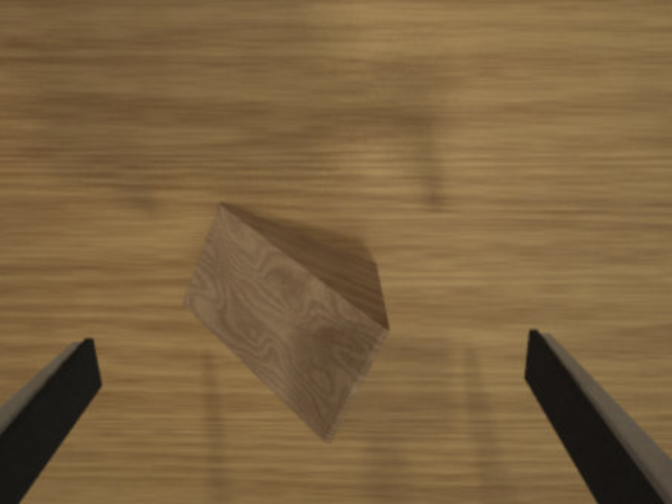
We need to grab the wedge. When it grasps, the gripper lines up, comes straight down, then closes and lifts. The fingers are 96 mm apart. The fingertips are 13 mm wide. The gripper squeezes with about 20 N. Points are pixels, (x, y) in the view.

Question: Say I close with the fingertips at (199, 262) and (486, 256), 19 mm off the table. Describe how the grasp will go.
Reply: It slips out of the fingers as they lift.
